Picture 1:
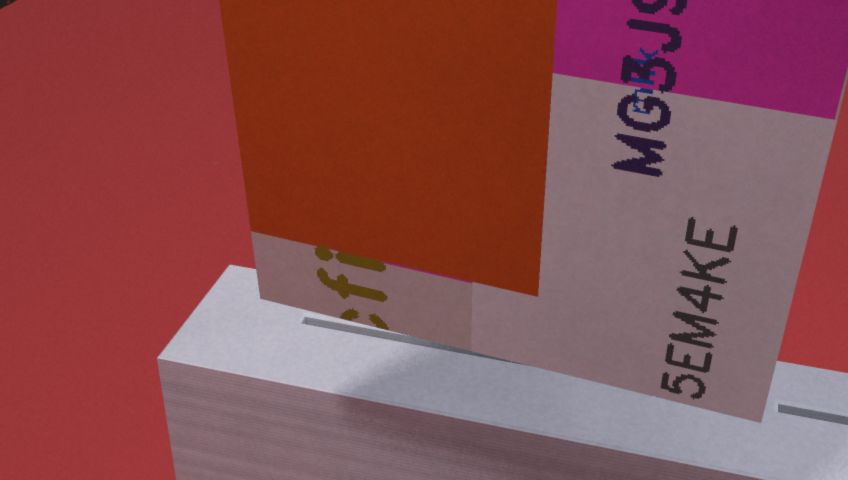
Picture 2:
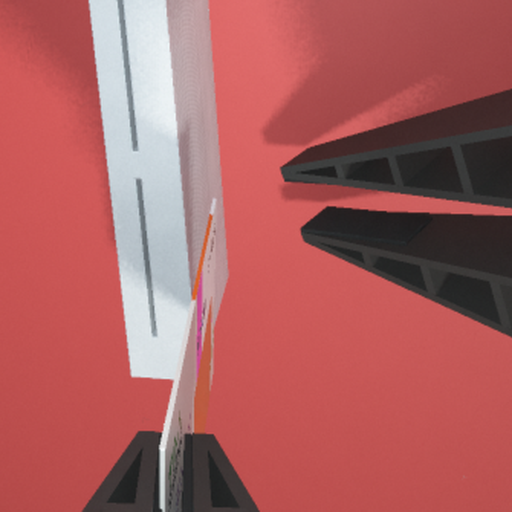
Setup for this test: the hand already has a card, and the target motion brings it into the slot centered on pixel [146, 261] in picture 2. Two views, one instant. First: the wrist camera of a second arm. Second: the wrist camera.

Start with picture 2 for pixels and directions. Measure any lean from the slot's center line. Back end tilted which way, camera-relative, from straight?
Toward the camera.
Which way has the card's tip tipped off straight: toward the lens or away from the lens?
Away from the lens, by 2°.
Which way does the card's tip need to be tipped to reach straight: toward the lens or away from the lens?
Toward the lens, by 2°.
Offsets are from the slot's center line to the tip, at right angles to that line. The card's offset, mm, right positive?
21.0 mm
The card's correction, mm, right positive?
-21.0 mm
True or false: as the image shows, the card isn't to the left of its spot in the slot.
True
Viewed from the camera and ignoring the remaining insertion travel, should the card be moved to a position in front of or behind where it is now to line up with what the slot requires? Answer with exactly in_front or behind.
behind
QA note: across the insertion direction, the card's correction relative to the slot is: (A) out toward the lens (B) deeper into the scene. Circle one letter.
B
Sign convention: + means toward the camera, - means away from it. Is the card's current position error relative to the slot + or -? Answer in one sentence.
The error is +.
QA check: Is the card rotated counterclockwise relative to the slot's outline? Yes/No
No
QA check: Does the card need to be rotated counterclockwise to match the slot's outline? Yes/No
Yes
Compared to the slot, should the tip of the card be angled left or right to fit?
Right.
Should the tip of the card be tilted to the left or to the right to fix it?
The tip should be tilted to the right.
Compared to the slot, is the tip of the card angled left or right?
Left.
